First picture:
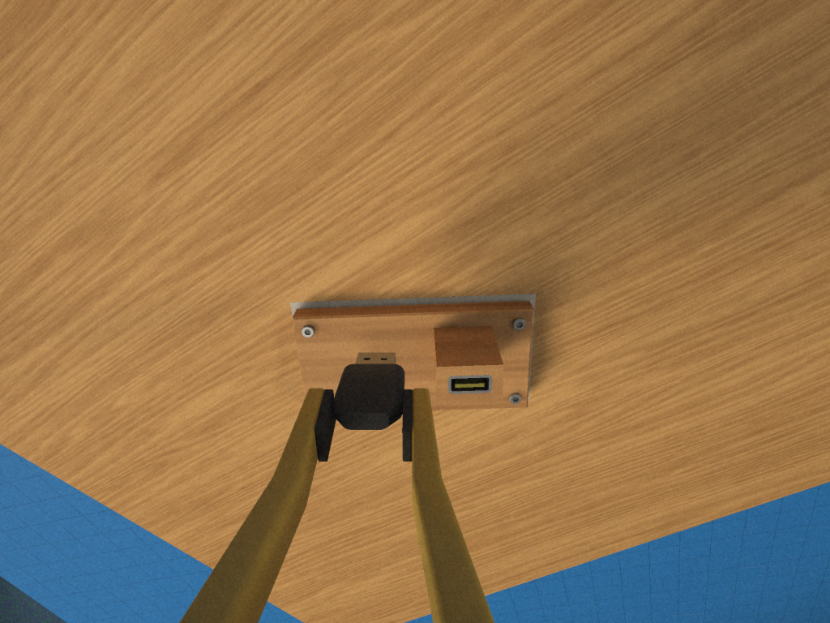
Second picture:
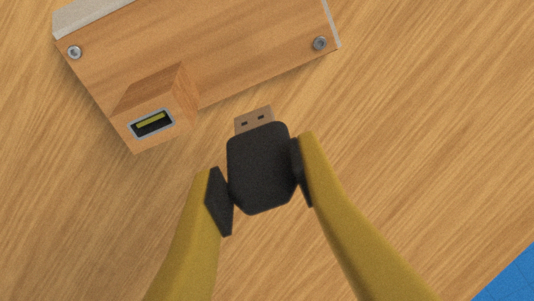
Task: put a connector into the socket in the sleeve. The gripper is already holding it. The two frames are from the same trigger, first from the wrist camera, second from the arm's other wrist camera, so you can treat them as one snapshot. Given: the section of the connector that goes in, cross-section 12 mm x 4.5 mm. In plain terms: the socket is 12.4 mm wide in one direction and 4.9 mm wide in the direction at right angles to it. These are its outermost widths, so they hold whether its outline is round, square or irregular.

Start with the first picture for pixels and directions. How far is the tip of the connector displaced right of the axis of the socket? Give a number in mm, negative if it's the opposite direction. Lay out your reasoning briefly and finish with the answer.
Tip at (377, 358), socket at (470, 384)
Gap along the axis ≈ 0.4 mm
Pushed straight in, it lands at (377, 358)
Its miss has a component of 91.9 px left
Scale that way ≈ 3.07 px/mm
Offset = 91.9 / 3.07 = 29.9 mm
Answer: -29.9

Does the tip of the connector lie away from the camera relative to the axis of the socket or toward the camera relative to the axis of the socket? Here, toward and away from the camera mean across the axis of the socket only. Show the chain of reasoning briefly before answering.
The first picture: tip at (377, 358), socket at (470, 384)
The second picture: tip at (254, 116), socket at (151, 124)
Let g be the gap along the axis, d the offset away from the first picture's camera, and s the offset to the right in the first picture
s ≈ -30.0 mm
In the first picture it looks -13.1 mm out along the axis: 0.54 g + 0.83 d + 0.14 s = -13.1
In the second picture it looks -14.1 mm out along the axis: 0.48 g - 0.55 d + 0.68 s = -14.1
Solving: g = 0.5 mm, d = -11.0 mm
Answer: toward

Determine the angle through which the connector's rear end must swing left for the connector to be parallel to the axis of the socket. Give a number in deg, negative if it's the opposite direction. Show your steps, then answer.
Tip at (377, 358)
30 mm back along its center line: (368, 403)
If it were straight, that would be at (369, 413)
The difference has a component of 0.2 px right
At about 3.76 px/mm, that's 0.2 / 3.76 = 0.1 mm
Its rear end leans asin(0.1 / 30) = 0° that way
Answer: 0

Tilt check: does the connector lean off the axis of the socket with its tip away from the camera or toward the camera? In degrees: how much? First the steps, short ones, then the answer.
If it were straight, the connector would be seen about 30° from end-on
It's seen about 23° from end-on
Its rear end leans 30 - 23 = 7° toward the camera, so its tip points away from the camera
Answer: away, 7 degrees

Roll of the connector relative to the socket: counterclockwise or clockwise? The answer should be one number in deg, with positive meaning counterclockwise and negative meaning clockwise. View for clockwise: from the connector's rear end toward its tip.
-2

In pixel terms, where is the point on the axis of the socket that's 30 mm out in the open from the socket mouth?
(480, 443)

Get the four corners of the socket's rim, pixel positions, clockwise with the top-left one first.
(451, 378), (489, 377), (488, 390), (451, 391)

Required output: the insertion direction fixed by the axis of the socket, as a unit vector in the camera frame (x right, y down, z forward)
[0.00, -0.40, 0.91]

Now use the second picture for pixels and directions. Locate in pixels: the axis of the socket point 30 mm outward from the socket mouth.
(128, 178)

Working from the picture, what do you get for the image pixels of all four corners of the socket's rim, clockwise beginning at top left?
(129, 125), (164, 109), (173, 122), (138, 138)

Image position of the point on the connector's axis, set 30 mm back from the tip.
(262, 177)

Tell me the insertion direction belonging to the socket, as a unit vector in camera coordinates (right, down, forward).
[-0.06, -0.50, 0.86]

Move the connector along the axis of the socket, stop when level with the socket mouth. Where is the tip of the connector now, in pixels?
(253, 115)
